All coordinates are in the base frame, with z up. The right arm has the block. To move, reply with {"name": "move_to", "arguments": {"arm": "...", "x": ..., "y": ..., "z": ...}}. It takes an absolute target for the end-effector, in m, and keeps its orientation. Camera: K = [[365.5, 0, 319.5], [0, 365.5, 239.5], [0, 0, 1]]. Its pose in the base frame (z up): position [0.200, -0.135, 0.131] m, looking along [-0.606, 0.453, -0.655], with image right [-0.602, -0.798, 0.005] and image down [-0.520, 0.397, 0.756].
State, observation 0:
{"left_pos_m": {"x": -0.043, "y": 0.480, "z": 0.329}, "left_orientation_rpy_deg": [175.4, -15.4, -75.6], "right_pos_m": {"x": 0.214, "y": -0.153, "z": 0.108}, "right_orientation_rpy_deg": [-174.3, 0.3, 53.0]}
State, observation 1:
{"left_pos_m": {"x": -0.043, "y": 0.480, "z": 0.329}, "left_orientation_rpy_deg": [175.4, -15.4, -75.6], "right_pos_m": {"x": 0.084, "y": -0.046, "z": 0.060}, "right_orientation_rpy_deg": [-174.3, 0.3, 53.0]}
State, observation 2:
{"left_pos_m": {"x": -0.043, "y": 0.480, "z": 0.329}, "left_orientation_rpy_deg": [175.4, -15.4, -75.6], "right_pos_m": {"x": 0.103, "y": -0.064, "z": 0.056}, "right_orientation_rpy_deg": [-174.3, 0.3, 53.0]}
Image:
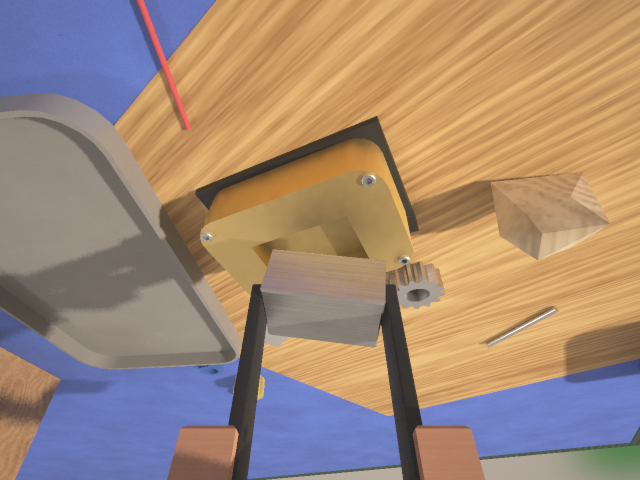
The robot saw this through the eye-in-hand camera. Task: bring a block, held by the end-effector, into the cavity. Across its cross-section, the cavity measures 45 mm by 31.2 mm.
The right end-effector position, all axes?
{"x": 0.103, "y": -0.064, "z": 0.056}
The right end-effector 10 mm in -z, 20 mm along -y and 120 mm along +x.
{"name": "move_to", "arguments": {"arm": "right", "x": 0.223, "y": -0.084, "z": 0.046}}
